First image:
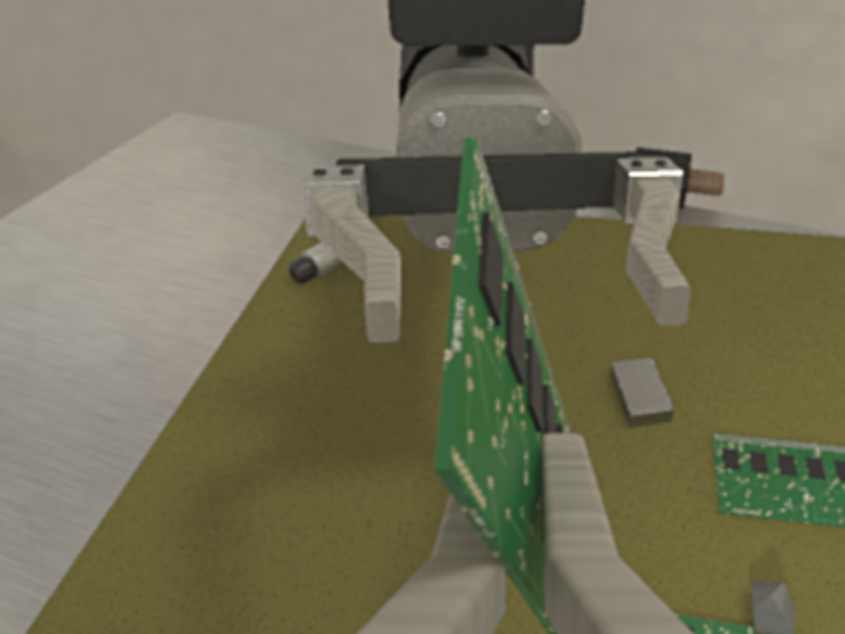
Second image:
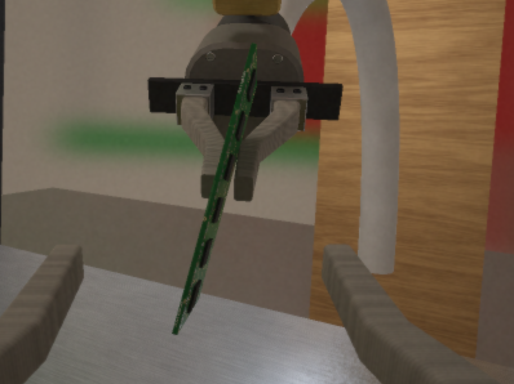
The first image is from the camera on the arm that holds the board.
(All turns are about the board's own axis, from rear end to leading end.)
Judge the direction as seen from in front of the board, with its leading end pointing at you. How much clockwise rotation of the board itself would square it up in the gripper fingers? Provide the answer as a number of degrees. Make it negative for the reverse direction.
-12
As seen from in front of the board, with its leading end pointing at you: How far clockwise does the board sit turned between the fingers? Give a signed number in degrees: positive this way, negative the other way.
12
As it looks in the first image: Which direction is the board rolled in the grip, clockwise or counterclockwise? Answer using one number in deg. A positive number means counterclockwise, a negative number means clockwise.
12
